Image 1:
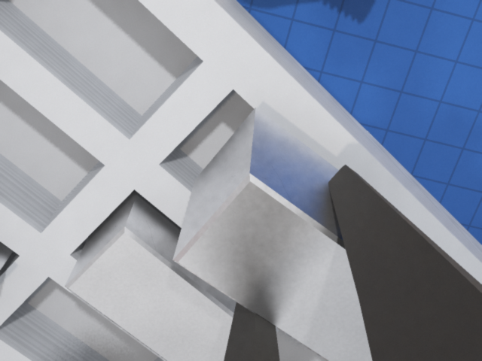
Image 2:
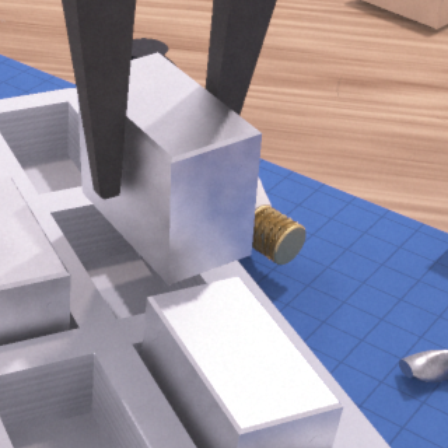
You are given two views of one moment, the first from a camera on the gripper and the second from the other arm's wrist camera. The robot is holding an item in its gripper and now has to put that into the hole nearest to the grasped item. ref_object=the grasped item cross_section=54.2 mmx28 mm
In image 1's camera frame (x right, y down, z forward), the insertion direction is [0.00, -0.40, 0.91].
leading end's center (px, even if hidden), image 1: (299, 197)
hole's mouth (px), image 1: (265, 190)
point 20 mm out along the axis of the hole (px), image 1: (268, 220)
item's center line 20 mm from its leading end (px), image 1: (302, 234)
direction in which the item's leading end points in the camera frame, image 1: [0.05, -0.45, 0.89]
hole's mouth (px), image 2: (129, 252)
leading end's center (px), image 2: (162, 225)
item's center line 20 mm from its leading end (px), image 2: (163, 169)
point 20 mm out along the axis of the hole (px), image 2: (132, 199)
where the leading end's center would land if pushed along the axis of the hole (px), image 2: (160, 255)
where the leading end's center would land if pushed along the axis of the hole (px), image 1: (296, 181)

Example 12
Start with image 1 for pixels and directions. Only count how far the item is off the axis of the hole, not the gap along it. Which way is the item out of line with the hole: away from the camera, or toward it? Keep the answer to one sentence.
It is out of line toward the camera.

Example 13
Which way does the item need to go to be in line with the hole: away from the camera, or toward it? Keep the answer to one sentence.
It needs to go away from the camera.

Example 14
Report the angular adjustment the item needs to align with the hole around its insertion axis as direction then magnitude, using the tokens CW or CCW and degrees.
CW 6

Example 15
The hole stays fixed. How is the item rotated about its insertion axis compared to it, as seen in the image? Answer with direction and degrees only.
counterclockwise 6 degrees

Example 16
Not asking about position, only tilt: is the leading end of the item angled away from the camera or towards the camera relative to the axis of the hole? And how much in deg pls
2 degrees towards

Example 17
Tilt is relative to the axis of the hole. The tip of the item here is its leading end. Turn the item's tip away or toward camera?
away

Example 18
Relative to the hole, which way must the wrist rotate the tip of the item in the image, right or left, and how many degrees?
Left, 3 degrees

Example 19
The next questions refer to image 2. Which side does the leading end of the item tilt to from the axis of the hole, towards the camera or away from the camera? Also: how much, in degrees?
2 degrees away
